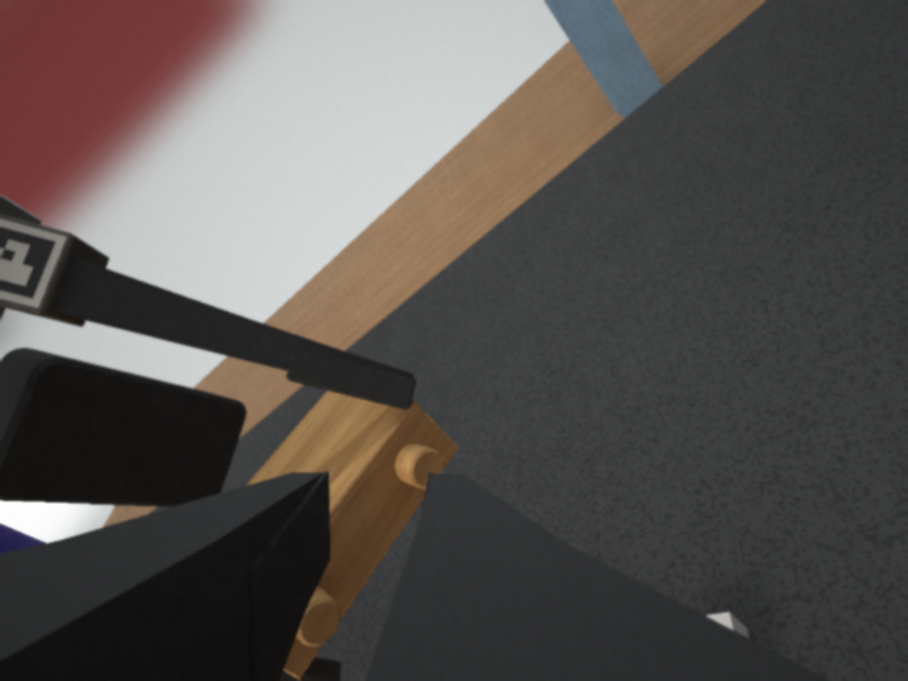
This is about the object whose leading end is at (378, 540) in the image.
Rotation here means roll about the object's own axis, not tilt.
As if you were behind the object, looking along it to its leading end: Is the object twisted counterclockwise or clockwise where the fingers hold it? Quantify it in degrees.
counterclockwise, 27°

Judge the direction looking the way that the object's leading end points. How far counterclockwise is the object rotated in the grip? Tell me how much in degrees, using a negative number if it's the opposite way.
27

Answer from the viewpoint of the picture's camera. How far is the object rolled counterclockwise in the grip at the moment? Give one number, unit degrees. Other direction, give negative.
-27

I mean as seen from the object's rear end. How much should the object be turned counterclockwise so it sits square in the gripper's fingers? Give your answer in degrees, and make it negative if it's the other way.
-27
